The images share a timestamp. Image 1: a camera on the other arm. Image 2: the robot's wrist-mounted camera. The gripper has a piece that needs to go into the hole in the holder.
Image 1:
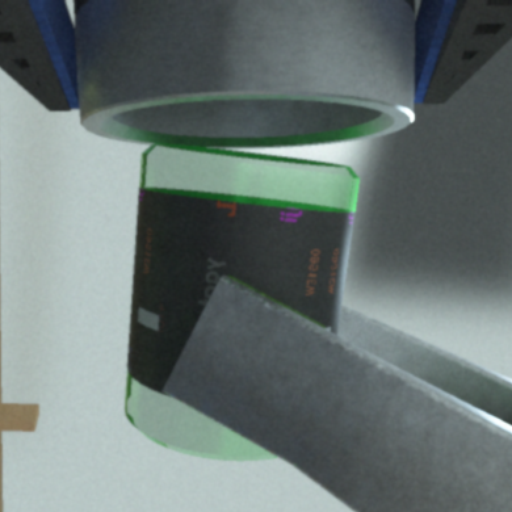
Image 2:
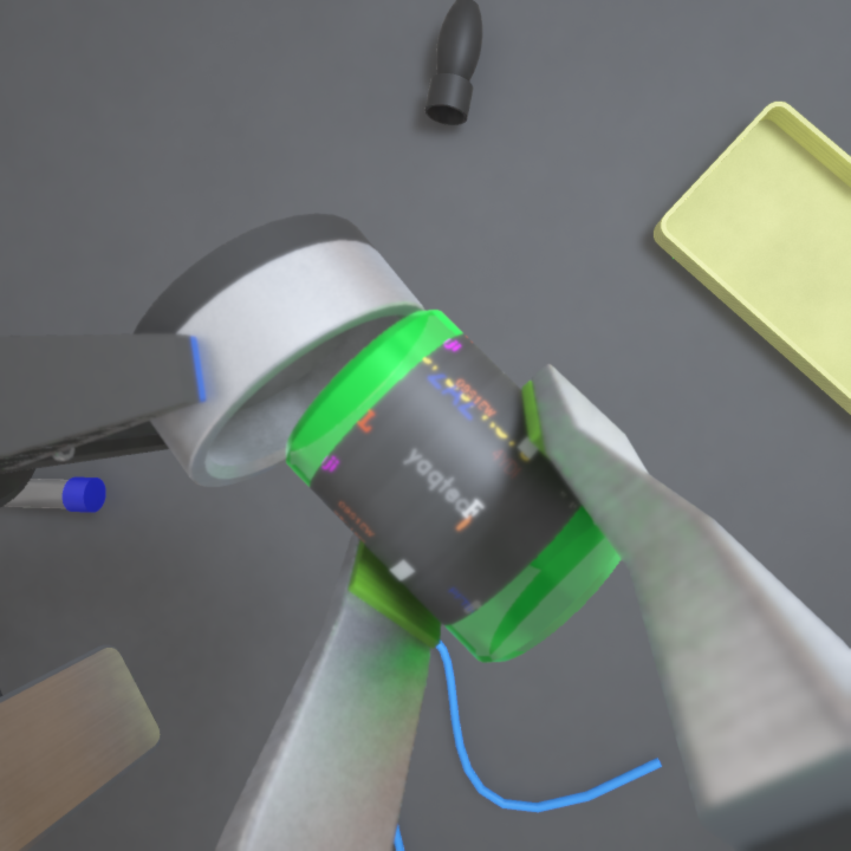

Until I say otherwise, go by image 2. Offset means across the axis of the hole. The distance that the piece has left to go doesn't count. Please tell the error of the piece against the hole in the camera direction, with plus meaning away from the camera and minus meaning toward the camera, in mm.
-4.8 mm
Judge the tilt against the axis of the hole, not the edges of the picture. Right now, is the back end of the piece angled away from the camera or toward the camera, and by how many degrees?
Away from the camera, 5.0 degrees
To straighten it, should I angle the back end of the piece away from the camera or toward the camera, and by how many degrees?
Toward the camera, 5.0 degrees
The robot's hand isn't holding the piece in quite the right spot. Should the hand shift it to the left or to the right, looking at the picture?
It should shift it to the left.
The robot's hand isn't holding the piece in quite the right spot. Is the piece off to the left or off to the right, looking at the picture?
It's off to the right.
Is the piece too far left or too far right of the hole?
right
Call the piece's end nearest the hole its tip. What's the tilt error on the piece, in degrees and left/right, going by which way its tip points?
7.0° left
